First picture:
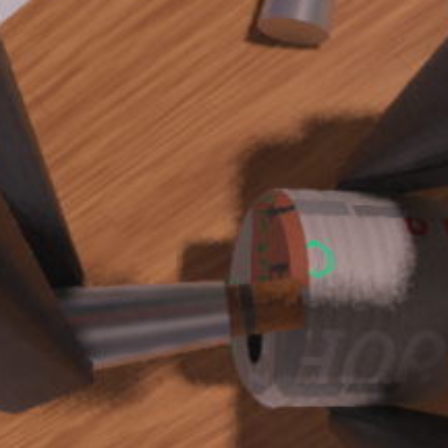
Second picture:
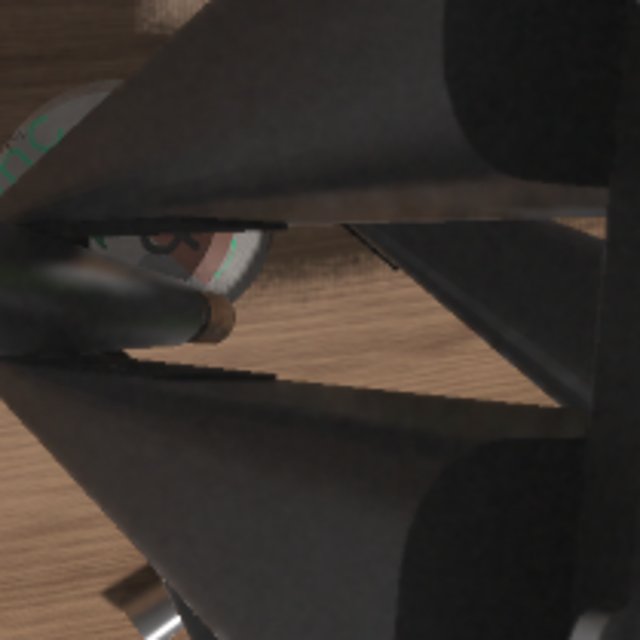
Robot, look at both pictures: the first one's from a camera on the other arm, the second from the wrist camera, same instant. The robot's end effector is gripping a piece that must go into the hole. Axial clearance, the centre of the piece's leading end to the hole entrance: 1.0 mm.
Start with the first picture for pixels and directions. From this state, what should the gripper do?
Tilt the piece's rear end 7 deg up in the image and 15 deg closer to the camera, pivoting on its leading end. Move the piece 5.4 mm down in the image and 20.9 mm farther from the camera. Then guide it straight in.
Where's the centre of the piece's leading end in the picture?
(299, 302)
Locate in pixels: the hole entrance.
(254, 340)
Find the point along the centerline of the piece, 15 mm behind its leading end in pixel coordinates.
(183, 317)
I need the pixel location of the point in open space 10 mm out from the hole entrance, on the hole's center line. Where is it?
(191, 340)
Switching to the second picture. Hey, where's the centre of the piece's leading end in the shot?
(211, 318)
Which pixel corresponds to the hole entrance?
(63, 241)
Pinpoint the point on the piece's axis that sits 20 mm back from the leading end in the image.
(120, 306)
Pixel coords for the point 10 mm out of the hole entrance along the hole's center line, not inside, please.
(36, 237)
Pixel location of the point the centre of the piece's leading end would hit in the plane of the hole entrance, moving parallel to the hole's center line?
(213, 318)
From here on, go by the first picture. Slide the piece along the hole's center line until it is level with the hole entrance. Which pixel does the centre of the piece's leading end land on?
(307, 302)
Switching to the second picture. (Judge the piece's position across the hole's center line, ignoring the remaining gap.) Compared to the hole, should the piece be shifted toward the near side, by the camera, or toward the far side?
Toward the far side, 19.9 mm.
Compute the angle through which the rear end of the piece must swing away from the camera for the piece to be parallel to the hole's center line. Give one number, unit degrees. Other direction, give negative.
-16
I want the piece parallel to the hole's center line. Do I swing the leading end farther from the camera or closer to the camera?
farther
